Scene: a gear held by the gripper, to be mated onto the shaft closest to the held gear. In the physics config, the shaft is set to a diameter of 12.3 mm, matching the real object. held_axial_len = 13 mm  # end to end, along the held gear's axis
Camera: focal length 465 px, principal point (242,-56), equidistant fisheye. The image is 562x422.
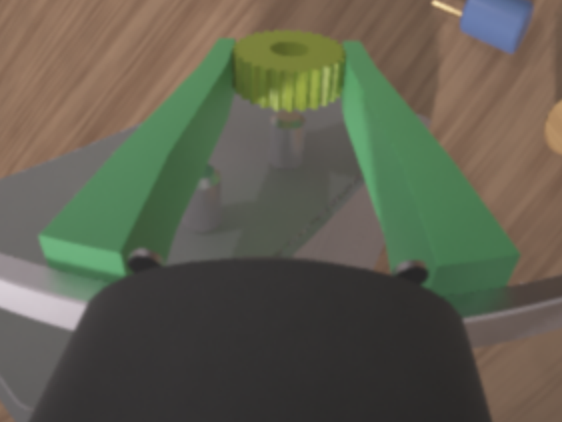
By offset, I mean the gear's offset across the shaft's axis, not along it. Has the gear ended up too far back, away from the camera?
No
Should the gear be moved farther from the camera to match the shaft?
Yes
